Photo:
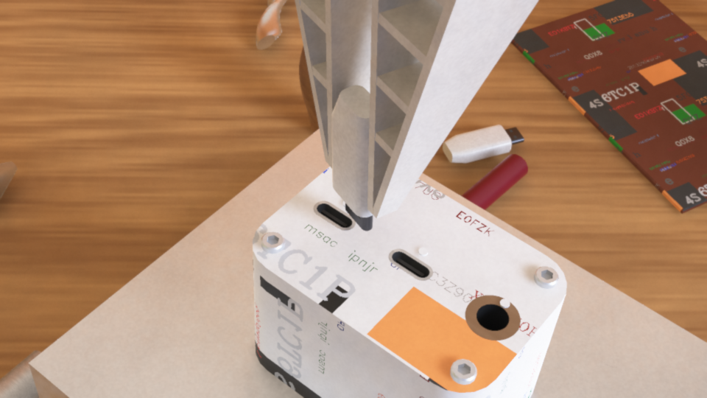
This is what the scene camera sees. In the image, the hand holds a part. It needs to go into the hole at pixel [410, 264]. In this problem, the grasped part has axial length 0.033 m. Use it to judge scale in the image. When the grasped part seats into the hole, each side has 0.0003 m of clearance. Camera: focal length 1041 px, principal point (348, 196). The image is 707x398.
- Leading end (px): (358, 218)
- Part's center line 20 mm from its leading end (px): (360, 151)
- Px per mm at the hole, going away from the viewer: 3.8
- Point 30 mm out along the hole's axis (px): (426, 162)
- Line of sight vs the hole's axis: 39 degrees
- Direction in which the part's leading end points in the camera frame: [0.00, 0.67, 0.75]
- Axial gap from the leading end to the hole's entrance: 3.7 mm
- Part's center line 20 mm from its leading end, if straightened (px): (364, 150)
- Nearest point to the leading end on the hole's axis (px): (412, 253)
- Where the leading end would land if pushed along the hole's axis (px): (357, 229)
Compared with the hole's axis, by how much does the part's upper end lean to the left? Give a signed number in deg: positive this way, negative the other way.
+3
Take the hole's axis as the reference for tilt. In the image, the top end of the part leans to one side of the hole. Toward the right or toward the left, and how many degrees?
Toward the left, 3°
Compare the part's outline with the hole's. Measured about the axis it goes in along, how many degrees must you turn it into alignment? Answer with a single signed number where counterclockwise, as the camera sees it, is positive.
+18 degrees
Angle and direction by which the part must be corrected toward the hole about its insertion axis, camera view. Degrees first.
18° counterclockwise
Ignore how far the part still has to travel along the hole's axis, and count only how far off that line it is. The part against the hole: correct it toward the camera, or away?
toward the camera
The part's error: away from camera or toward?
Away from the camera.
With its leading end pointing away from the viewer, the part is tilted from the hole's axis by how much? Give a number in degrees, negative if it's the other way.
+1
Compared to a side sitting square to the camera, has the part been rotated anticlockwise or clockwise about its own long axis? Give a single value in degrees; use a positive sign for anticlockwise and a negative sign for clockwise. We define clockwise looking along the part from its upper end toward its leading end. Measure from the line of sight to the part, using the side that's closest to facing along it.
+34
